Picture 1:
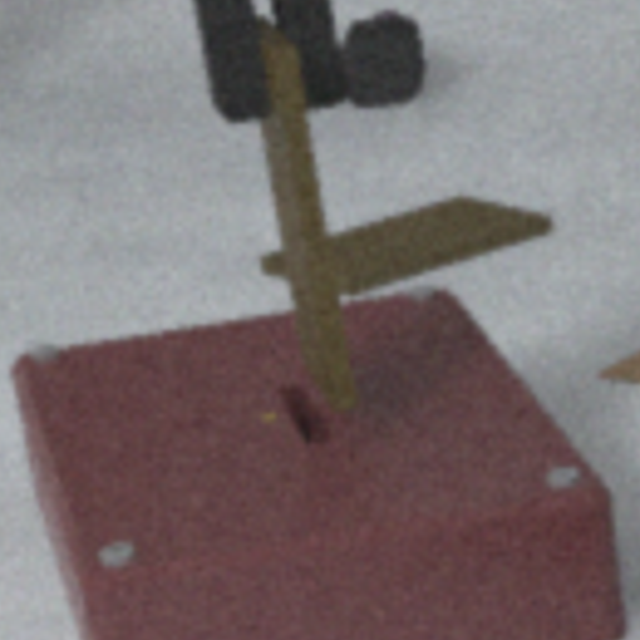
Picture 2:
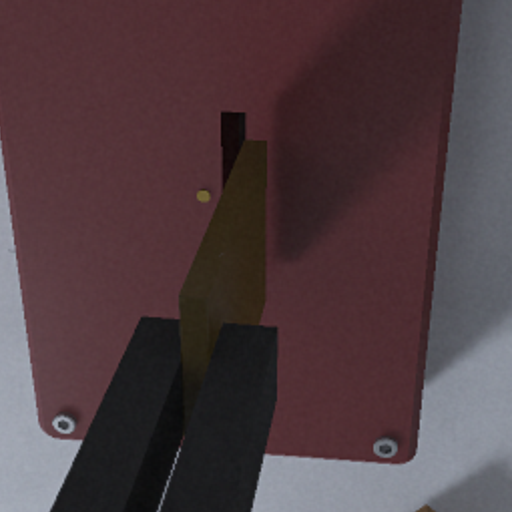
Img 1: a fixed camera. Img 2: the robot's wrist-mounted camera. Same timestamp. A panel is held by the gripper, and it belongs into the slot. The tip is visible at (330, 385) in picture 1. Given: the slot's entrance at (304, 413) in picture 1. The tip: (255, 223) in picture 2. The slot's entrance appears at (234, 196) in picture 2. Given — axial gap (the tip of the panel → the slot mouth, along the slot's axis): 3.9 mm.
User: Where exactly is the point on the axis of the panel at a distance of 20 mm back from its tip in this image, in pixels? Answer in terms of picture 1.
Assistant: (303, 236)
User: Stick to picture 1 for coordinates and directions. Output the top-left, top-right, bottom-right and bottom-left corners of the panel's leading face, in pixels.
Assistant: (302, 363), (325, 359), (358, 409), (334, 413)
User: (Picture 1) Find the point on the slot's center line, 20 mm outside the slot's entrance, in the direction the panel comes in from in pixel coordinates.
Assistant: (280, 266)
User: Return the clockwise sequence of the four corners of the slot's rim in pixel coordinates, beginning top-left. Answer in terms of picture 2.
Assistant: (220, 111), (246, 112), (246, 275), (223, 273)
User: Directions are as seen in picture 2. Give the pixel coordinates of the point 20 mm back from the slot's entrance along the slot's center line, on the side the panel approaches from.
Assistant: (213, 260)
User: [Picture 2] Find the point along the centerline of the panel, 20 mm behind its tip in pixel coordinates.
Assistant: (233, 288)
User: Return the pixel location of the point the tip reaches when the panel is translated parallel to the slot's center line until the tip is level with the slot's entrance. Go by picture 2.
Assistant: (259, 212)
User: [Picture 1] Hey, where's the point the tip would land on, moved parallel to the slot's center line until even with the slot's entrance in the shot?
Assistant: (334, 413)
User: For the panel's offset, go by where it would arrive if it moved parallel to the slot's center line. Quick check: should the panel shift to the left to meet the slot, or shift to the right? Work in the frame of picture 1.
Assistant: It should shift to the left.
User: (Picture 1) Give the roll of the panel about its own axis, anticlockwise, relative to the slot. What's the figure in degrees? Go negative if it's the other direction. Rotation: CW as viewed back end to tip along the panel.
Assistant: 0
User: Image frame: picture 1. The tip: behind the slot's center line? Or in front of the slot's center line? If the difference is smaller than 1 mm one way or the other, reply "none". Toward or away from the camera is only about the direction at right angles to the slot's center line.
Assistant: In front
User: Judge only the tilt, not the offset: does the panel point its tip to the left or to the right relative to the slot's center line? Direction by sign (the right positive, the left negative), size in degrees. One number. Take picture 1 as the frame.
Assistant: +1
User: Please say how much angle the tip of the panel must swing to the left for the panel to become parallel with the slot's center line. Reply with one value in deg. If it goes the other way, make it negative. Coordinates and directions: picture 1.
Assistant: +1
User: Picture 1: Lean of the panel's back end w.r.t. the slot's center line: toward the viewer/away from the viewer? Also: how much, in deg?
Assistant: 1° away
